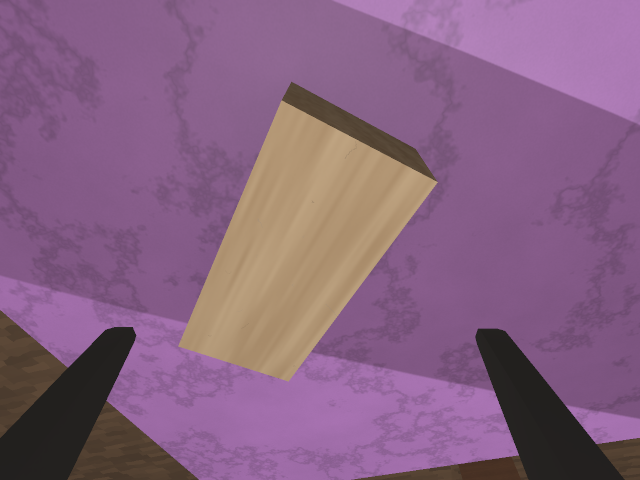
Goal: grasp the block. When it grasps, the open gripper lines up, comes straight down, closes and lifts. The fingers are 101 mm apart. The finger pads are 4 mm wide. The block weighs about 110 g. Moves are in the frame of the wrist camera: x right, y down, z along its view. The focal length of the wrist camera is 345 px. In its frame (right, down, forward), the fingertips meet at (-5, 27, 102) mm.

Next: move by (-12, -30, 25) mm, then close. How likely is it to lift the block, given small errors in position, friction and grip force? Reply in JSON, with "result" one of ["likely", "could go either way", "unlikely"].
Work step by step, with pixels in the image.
Open fingertips: (137, 231) and (412, 231)
Their height above the table: 24 mm
Way in: clear.
The fingers overlap it by 8 mm from their tips.
Width at the pads: 58 mm
Once gripped, the pads press on it about 20° from head-on.
Weight: about 110 g
Center of mass: (289, 253), 18 mm horizontally from the middle of where it's gripped
The pads can hold that.
Answer: {"result": "likely"}
